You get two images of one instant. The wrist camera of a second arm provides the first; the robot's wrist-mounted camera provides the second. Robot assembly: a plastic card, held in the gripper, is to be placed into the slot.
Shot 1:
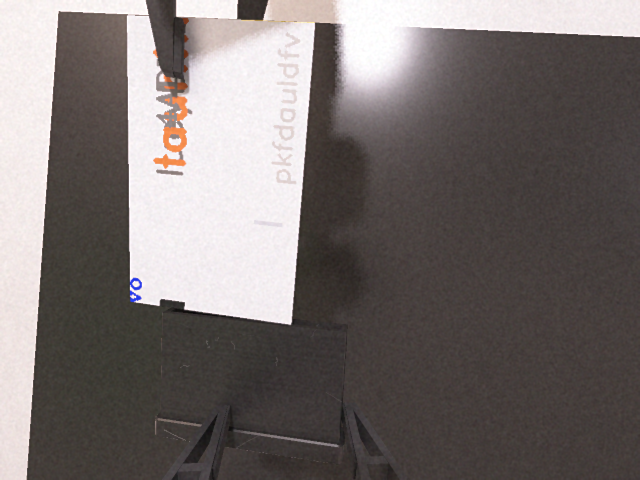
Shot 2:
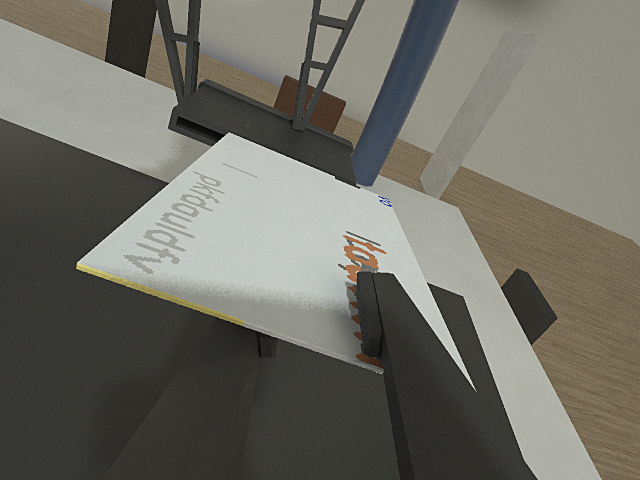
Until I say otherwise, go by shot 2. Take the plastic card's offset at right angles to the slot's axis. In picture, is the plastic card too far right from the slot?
Yes
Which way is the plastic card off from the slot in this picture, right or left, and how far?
Right, 15 mm
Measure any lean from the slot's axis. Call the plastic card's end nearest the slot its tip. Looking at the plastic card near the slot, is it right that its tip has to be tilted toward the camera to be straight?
Yes
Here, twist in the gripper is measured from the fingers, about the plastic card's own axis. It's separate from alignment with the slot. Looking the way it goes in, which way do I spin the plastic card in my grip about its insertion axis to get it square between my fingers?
Counterclockwise
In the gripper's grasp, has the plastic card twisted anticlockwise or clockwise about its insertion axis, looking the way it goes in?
Clockwise
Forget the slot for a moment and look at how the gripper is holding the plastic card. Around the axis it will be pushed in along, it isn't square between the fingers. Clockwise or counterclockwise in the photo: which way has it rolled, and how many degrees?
clockwise, 23.1 degrees
